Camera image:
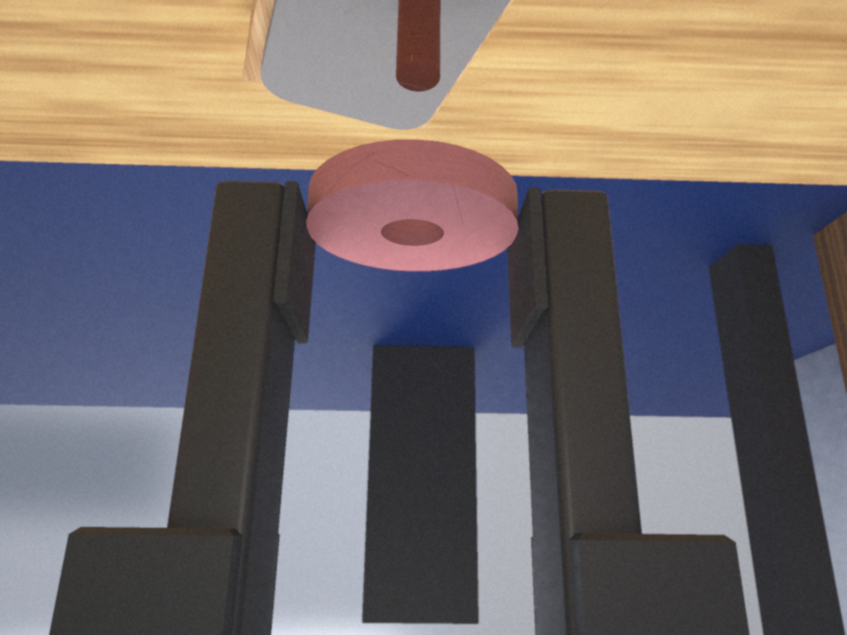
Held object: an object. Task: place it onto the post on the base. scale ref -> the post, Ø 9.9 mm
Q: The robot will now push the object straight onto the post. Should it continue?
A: No. Swing the object's rear end 2.0 degrees toward the camera, pivoting on its leading end. Then guide it straight on.
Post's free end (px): [418, 76]
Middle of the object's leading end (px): [413, 197]
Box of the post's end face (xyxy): [395, 60, 440, 91]
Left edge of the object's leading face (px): [310, 194]
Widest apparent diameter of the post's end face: 45 px
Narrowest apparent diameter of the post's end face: 31 px
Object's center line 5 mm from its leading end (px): [412, 219]
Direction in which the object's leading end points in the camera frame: [0.02, -0.96, 0.28]
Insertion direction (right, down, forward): [0.01, -0.95, 0.31]
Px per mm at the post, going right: 4.5

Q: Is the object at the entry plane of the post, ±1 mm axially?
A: No
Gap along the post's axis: 30.8 mm
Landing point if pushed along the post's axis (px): [415, 74]
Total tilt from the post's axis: 2.1 degrees
